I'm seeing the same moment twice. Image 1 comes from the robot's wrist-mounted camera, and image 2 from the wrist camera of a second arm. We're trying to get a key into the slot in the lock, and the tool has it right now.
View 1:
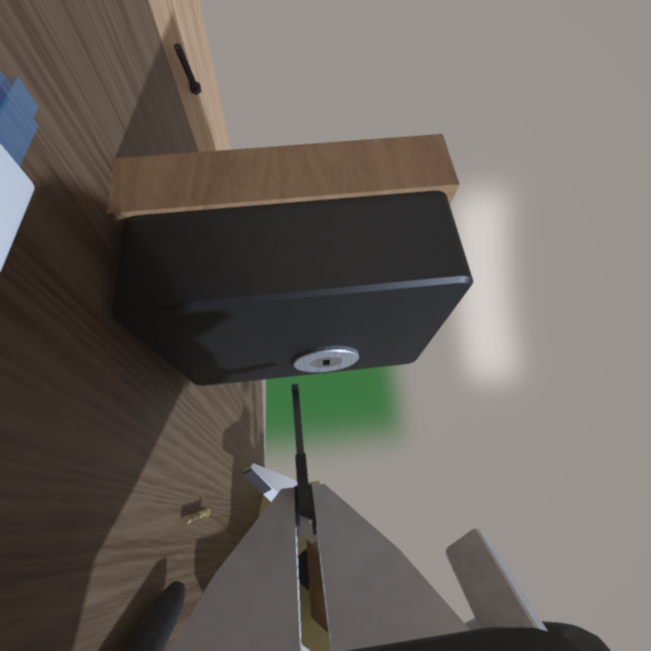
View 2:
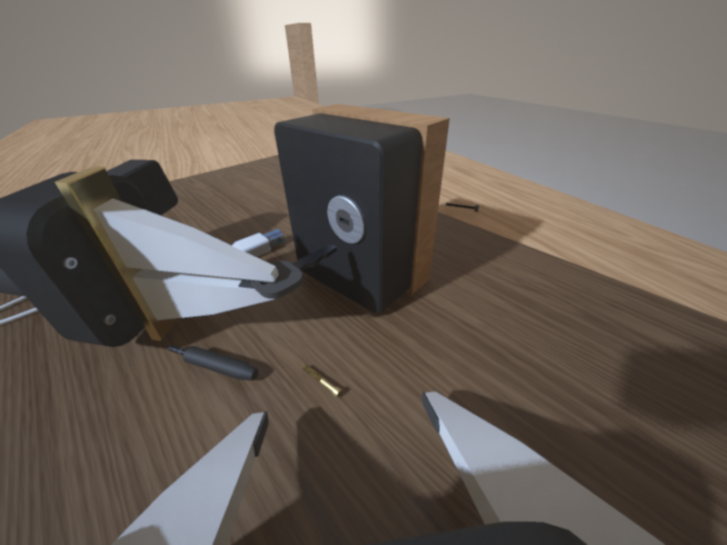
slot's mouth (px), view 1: (326, 362)
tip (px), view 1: (294, 384)
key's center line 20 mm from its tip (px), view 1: (299, 436)
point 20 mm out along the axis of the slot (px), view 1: (332, 412)
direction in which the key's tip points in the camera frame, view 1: [-0.11, -0.88, 0.45]
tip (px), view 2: (335, 248)
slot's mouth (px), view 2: (344, 221)
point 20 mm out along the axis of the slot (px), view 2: (316, 235)
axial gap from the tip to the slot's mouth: 7.9 mm
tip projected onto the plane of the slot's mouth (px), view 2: (345, 242)
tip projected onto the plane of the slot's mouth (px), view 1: (293, 365)
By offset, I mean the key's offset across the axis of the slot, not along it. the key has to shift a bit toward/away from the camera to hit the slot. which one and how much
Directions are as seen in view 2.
toward, 8.5 mm
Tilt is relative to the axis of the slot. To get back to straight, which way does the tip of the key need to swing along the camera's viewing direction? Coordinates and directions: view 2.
Away from the camera
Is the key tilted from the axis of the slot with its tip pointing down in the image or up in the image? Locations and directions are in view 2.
down
